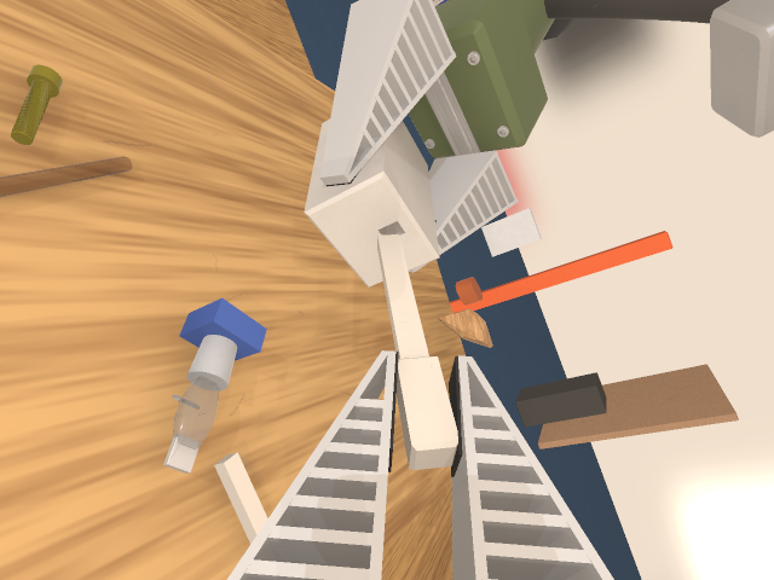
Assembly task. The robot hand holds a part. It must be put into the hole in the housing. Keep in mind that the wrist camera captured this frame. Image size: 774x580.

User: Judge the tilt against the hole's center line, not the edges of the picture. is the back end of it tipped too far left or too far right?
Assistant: right
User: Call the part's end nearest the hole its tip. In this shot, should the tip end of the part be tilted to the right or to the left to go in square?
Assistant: It should be tilted to the right.
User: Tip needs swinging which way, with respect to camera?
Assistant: Toward the camera.
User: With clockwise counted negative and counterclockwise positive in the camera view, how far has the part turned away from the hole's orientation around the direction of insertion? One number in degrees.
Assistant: -31°
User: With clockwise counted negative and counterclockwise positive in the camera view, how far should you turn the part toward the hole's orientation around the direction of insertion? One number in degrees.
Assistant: +31°
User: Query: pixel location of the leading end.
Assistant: [388, 241]
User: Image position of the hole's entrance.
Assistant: [391, 231]
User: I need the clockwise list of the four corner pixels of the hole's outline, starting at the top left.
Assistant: [377, 230], [397, 221], [405, 233], [386, 241]
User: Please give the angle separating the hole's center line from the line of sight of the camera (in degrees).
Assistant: 38°
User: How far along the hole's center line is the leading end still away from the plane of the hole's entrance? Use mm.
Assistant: 5.2 mm
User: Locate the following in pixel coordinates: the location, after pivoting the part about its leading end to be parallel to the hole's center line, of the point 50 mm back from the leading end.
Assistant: [389, 355]
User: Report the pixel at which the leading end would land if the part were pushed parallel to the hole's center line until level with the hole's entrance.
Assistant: [387, 232]
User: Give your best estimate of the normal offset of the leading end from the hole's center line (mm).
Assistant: 1.4 mm
